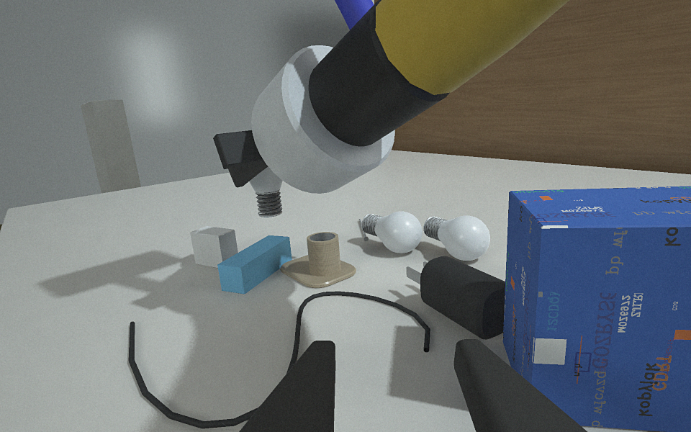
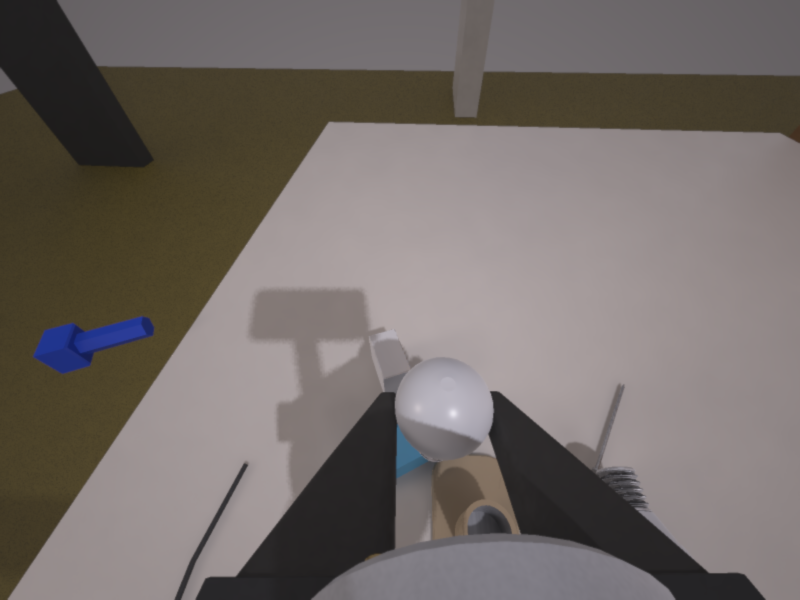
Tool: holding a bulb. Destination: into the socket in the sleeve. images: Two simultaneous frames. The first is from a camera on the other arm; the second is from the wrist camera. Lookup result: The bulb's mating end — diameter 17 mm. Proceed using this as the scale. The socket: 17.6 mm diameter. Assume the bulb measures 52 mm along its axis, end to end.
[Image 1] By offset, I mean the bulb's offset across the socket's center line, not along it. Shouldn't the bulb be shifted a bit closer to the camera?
Yes
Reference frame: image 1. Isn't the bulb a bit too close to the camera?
No
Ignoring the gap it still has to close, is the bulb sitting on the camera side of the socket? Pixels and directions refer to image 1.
No
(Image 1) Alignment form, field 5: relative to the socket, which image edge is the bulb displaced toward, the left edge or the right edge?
Left edge
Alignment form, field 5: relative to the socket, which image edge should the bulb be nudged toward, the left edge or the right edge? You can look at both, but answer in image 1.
Right edge
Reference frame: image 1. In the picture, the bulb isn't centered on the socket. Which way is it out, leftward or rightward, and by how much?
Leftward, 33.2 mm
